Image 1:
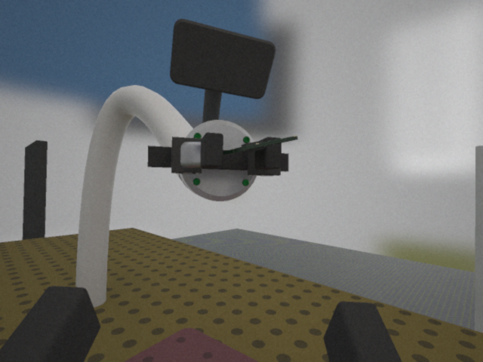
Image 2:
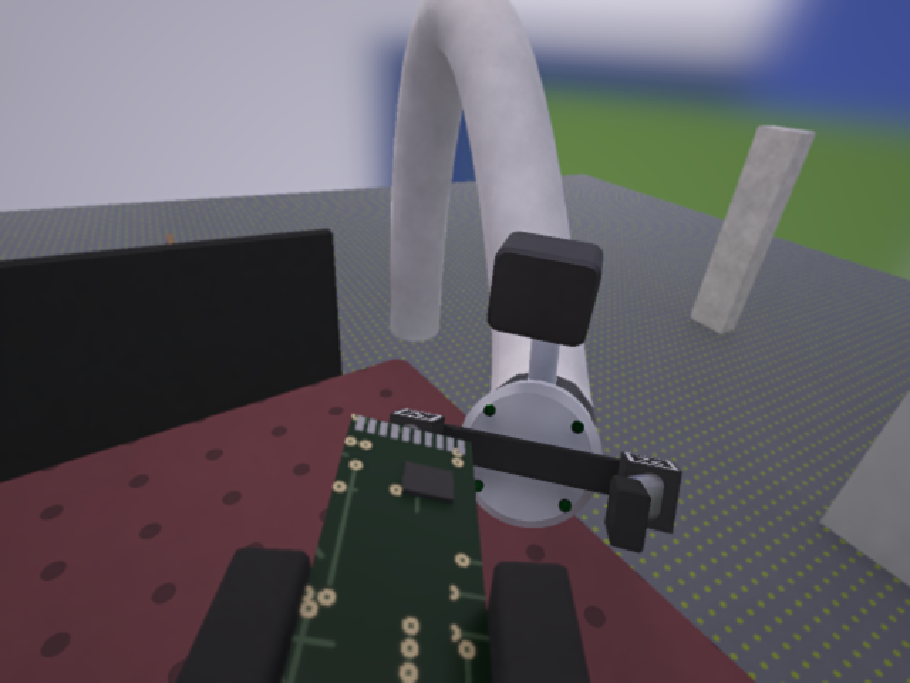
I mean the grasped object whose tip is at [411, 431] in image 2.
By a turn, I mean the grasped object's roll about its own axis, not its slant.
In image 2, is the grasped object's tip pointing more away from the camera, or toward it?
away
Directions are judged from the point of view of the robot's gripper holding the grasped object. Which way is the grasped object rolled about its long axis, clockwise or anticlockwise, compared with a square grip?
clockwise
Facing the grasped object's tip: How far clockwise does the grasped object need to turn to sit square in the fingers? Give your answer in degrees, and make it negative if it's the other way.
14
